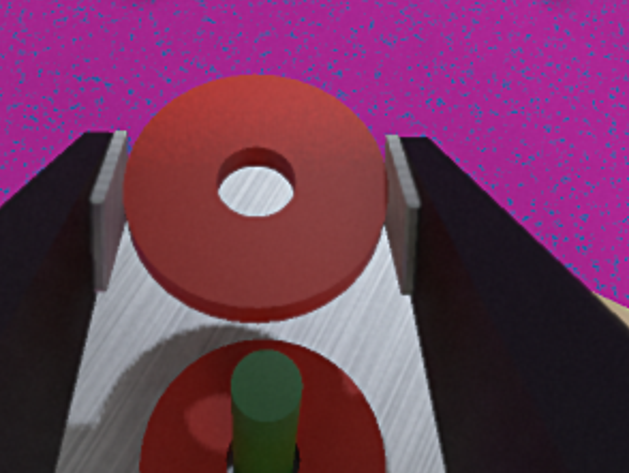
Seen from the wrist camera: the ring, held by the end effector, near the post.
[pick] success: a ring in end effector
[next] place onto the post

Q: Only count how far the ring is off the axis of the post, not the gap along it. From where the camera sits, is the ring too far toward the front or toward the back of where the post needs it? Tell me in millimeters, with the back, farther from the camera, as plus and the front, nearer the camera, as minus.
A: +22.9 mm
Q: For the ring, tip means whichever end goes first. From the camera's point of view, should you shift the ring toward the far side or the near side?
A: The near side
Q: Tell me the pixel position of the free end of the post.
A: (266, 385)
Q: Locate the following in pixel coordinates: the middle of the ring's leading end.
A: (255, 199)
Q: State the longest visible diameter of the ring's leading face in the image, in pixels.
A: 258
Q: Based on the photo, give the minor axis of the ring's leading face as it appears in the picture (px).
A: 228
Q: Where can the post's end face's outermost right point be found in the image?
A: (302, 385)
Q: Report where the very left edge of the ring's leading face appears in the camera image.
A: (127, 196)
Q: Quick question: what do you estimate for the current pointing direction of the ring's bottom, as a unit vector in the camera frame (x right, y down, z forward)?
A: [-0.02, 0.65, 0.76]
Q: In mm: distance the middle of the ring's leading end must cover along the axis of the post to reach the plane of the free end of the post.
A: 0.1 mm
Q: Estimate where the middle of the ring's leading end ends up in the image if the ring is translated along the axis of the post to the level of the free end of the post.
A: (255, 200)
